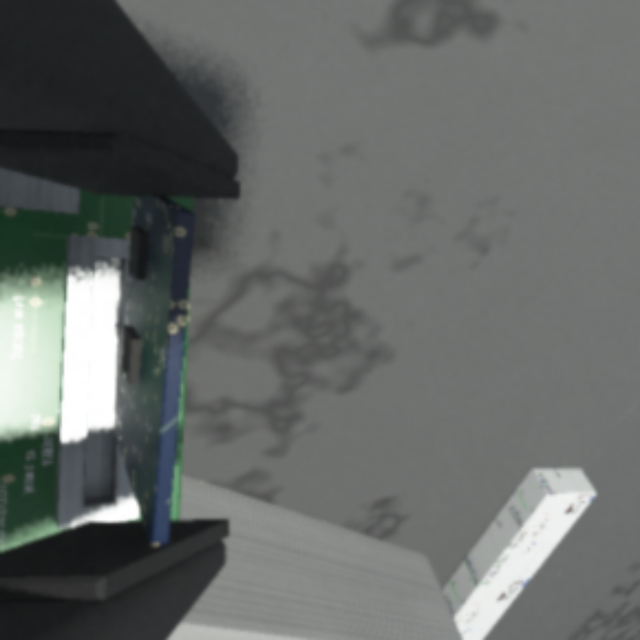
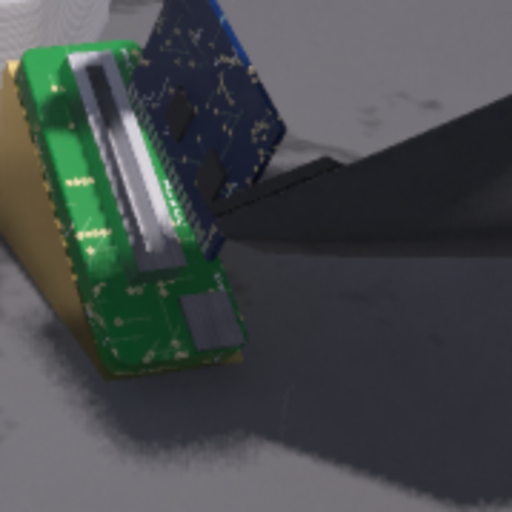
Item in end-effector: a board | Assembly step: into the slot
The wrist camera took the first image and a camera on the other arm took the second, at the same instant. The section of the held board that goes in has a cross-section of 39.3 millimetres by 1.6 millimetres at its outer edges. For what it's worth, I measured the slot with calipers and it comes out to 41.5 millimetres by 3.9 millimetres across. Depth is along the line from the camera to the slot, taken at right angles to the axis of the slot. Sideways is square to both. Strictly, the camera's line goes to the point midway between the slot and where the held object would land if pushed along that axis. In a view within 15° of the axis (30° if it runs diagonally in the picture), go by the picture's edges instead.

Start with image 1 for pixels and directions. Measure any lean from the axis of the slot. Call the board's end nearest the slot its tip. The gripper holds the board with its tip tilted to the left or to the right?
The tip is tilted to the right.
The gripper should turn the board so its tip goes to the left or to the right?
So the tip goes to the left.
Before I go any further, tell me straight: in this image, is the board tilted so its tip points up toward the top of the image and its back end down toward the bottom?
Yes
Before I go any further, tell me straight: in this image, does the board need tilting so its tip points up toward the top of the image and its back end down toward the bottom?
No
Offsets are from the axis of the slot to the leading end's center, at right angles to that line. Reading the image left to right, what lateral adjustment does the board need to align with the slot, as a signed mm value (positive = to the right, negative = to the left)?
-1.7 mm
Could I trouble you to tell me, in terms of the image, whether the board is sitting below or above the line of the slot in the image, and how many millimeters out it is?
Above, 11.5 mm
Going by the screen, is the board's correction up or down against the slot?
The correction is down on the screen.
